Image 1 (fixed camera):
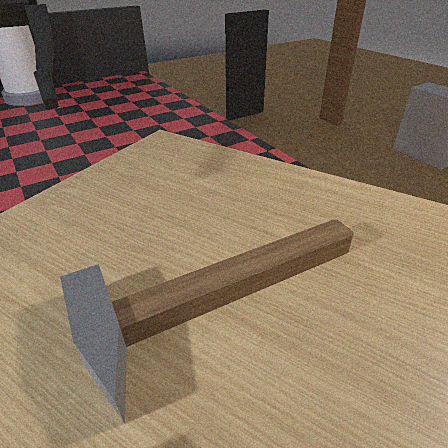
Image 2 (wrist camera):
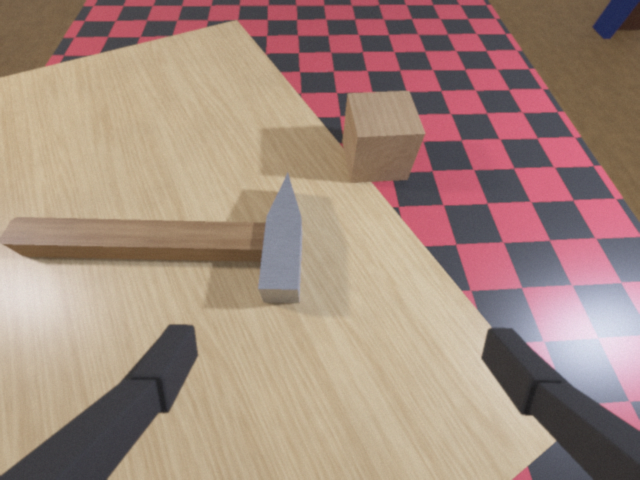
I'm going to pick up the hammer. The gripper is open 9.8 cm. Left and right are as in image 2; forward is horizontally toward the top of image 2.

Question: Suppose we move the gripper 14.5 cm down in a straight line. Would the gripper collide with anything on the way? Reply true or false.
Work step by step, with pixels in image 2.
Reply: Path of the gripper's tip: (341, 342) to (325, 388)
Height above the table: 13.7 cm to -0.8 cm
After 13.3 cm, a finger hits the table at (396, 394).
Answer: true
